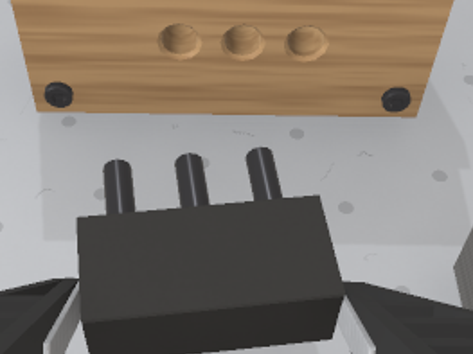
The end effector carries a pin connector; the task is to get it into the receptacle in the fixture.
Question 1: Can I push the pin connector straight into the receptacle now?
No. Tilt the pin connector's tail end 8° to the left, pivoting on its leading end. Move the pin connector 9.6 mm to the right. Then slide it straight in.
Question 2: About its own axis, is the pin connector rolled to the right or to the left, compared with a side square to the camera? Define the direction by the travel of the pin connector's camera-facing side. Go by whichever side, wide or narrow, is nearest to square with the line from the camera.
right
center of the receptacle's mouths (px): [242, 43]
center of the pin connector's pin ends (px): [188, 162]
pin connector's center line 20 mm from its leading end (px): [203, 259]
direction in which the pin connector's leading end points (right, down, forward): [-0.13, -0.84, 0.54]
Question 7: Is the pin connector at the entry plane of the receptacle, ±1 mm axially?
no
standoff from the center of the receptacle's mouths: 30.5 mm
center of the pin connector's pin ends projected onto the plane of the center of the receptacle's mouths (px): [192, 42]
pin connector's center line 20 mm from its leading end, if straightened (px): [185, 260]
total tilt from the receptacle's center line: 8°
